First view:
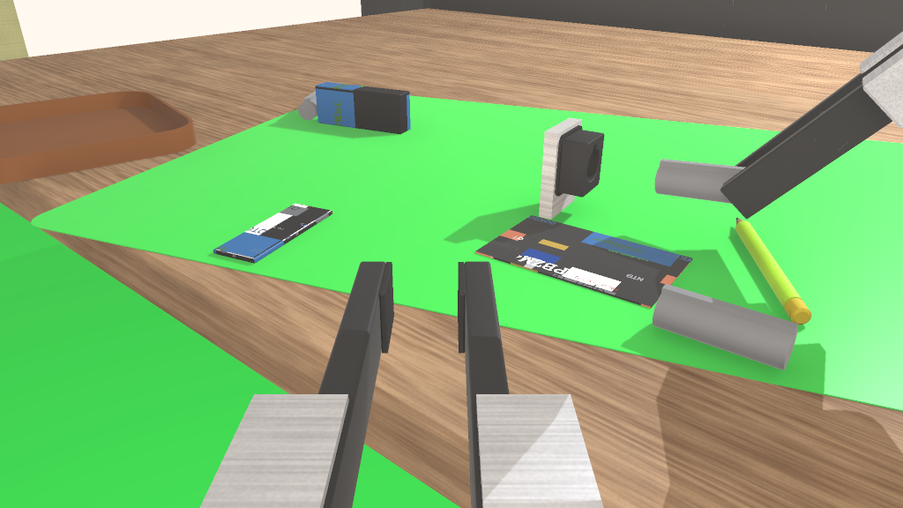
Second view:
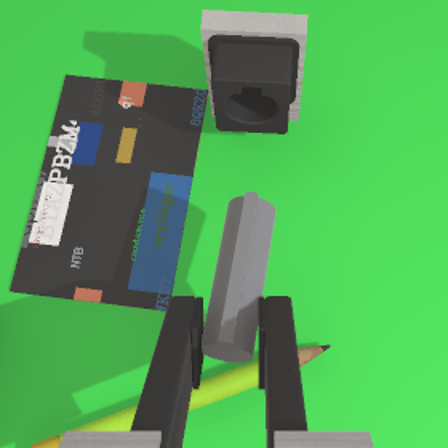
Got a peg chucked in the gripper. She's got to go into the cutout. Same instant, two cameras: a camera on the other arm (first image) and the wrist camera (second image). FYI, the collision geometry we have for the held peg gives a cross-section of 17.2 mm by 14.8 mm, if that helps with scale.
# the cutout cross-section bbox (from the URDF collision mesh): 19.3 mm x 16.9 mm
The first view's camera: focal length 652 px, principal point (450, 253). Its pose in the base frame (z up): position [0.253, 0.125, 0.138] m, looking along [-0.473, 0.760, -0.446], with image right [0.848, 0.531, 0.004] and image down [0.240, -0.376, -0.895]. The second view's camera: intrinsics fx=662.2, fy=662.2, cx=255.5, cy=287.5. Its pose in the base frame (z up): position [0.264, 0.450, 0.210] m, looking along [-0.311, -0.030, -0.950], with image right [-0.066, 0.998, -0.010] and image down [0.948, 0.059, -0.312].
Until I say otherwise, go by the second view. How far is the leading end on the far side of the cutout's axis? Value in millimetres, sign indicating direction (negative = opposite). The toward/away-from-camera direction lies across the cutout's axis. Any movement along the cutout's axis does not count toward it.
+1.5
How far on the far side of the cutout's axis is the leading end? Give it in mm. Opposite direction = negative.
+1.5
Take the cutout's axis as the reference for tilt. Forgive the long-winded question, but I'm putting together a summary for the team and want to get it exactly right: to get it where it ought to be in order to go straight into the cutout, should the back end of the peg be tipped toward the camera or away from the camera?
Away
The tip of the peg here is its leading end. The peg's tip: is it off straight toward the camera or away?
Away, by 5°.
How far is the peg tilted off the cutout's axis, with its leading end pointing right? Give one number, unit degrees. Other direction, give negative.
+5
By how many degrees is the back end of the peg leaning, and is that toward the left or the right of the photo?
5°, toward the left.
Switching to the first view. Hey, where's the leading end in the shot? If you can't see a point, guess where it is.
(660, 178)
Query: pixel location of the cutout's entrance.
(593, 165)
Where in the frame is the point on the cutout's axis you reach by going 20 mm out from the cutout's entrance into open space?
(631, 172)
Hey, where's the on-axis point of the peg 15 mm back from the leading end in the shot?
(690, 182)
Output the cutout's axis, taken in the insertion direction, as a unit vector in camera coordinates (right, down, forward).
[-0.85, -0.24, 0.47]
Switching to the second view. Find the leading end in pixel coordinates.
(251, 209)
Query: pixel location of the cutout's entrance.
(251, 109)
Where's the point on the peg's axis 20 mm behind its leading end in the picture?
(241, 267)
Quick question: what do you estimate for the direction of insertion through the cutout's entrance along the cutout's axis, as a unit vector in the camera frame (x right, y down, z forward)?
[0.07, -0.95, 0.31]
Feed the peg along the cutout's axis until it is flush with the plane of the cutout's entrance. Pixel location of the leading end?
(259, 112)
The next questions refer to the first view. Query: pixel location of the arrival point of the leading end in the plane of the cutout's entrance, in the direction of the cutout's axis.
(595, 166)
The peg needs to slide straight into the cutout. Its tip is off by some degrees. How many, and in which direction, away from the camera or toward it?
6 degrees, away from the camera.
